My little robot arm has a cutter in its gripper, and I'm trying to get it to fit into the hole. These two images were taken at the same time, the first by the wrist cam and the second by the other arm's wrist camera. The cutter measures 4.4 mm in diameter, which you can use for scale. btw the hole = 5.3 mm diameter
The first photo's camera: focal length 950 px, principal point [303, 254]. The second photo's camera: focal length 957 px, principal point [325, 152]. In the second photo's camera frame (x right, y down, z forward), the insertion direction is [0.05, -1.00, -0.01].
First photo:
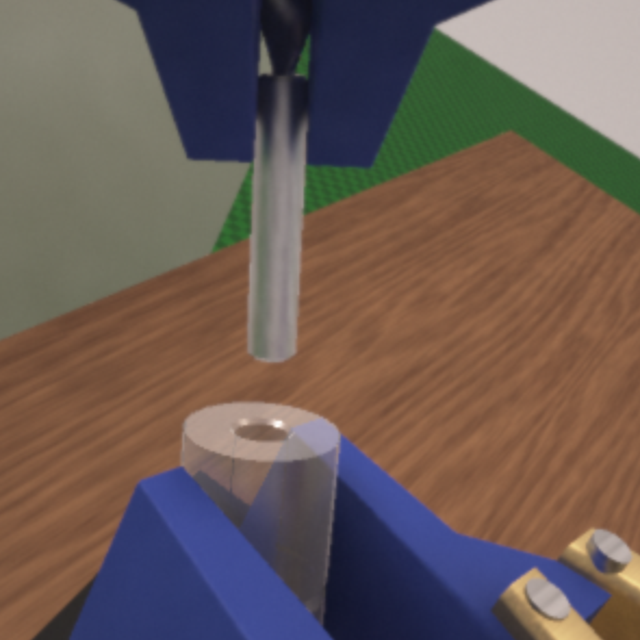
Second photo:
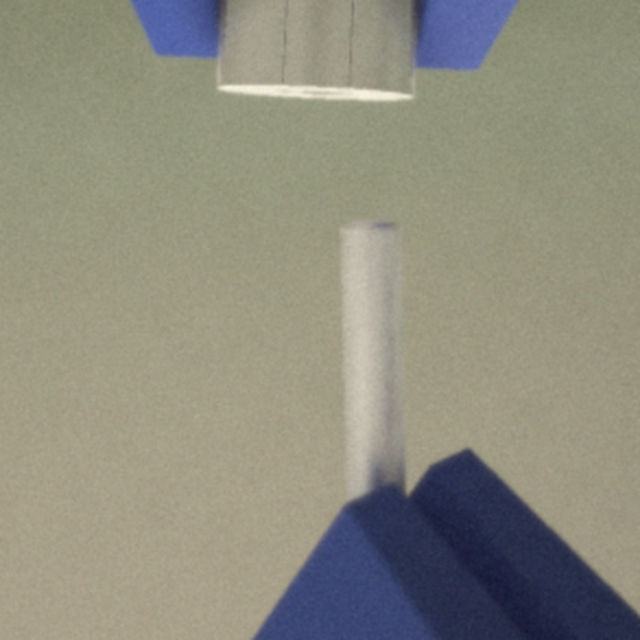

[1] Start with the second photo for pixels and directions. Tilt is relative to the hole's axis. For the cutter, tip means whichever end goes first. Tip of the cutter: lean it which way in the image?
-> Right
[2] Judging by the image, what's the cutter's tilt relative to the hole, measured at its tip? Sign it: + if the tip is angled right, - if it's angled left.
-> -4°
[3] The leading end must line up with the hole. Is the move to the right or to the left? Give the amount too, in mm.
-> 4.6 mm left
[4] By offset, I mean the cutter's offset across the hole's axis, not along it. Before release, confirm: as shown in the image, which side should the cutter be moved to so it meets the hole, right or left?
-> Left
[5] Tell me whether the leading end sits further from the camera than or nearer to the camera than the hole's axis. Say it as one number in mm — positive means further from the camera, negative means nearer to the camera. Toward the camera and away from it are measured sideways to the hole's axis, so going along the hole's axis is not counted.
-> -4.2
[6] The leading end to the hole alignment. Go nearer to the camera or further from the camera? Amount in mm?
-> 4.2 mm further
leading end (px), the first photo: [271, 355]
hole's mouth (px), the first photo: [262, 429]
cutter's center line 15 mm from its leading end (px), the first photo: [278, 189]
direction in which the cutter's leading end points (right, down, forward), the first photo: [-0.05, 0.97, 0.24]
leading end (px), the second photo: [370, 221]
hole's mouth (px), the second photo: [315, 92]
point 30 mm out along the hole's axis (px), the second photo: [298, 476]
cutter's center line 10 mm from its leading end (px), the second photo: [373, 357]
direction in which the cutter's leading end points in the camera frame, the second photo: [-0.02, -1.00, 0.00]
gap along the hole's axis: 9.5 mm
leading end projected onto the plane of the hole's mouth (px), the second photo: [376, 92]
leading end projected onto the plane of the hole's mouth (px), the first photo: [263, 454]
